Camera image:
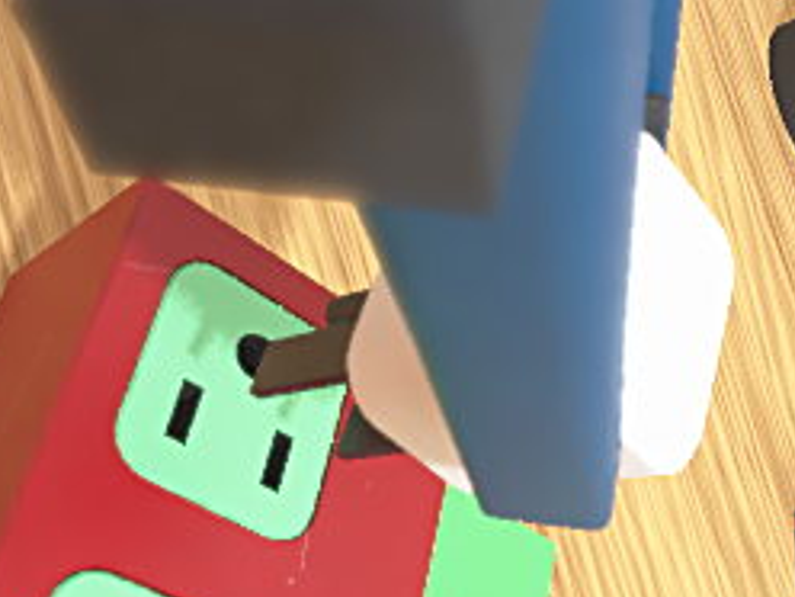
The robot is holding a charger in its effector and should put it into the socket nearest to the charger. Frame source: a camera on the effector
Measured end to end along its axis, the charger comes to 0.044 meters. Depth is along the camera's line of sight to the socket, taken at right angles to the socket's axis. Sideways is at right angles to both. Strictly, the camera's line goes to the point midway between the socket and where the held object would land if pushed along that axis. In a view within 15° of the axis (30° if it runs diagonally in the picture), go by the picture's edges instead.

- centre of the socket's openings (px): (244, 399)
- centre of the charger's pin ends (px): (320, 362)
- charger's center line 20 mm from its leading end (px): (458, 334)
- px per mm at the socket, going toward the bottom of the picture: 8.7
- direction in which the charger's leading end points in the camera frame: [-0.80, 0.12, 0.58]
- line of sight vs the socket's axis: 38 degrees
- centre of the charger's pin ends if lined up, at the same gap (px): (326, 359)
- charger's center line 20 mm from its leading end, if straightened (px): (445, 302)

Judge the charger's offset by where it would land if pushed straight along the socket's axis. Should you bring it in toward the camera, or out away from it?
Out away from it

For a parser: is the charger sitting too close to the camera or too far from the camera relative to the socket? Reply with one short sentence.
It is too close to the camera.

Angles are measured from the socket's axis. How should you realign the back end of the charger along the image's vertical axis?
Tilt it up

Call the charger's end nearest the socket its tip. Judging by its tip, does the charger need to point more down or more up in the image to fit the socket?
down

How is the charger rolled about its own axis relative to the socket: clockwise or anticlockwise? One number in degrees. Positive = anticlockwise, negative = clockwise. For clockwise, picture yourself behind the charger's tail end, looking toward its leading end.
-2
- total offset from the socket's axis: 0.9 mm
